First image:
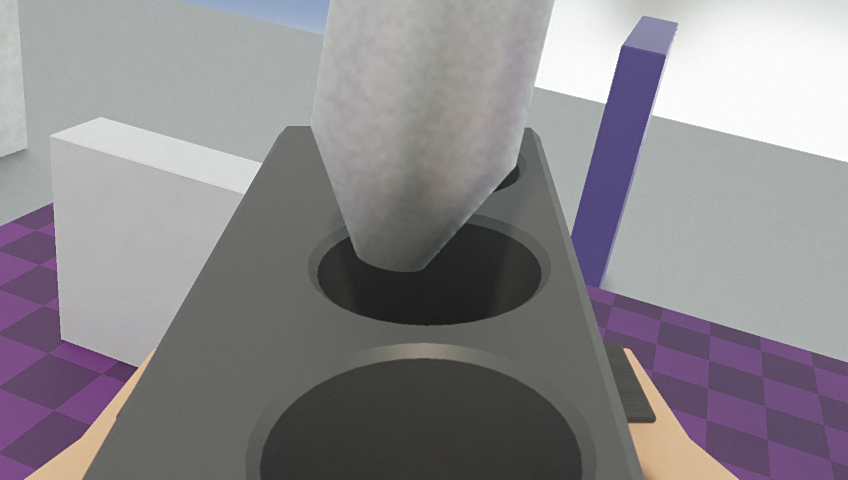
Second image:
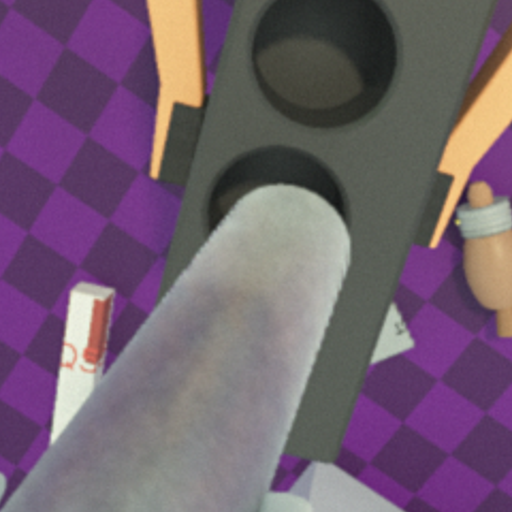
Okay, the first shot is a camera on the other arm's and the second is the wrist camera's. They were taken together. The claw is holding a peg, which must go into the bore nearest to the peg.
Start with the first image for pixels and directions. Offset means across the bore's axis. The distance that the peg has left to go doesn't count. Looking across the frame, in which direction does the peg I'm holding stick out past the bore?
To the left.
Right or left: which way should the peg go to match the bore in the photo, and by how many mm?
Right, 5.4 mm
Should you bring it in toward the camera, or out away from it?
Out away from it
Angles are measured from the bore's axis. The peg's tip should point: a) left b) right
b
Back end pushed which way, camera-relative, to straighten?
Toward the camera.
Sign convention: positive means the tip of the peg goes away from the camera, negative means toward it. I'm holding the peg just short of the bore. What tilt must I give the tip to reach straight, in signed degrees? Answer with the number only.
9.3
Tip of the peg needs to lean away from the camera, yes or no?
Yes
